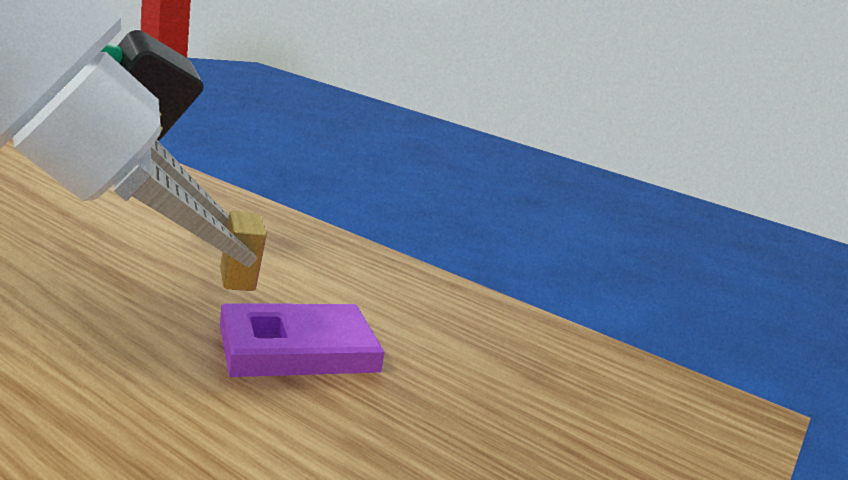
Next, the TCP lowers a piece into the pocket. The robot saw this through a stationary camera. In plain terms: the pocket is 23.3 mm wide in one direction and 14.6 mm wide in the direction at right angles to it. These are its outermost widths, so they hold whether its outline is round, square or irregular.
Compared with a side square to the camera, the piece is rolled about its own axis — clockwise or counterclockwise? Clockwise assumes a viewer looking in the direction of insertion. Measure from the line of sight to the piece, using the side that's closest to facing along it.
Counterclockwise

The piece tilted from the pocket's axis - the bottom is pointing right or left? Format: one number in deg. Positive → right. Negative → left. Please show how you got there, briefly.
Bottom at [237, 278]
20 mm back along its center line: [245, 237]
If it were straight, that would be at [241, 235]
The difference has a component of 3.8 px right
At about 2.39 px/mm, that's 3.8 / 2.39 = 1.6 mm
Its tail end leans asin(1.6 / 20) = 5° that way, so its bottom points left
=> -5
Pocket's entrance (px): [268, 324]
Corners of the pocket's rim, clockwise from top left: [249, 313], [280, 313], [288, 336], [255, 336]
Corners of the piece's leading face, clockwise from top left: [220, 265], [249, 267], [255, 291], [224, 289]
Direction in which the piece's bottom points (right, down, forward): [-0.26, 0.90, 0.36]
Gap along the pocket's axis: 22.4 mm
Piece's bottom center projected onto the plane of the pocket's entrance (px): [233, 323]
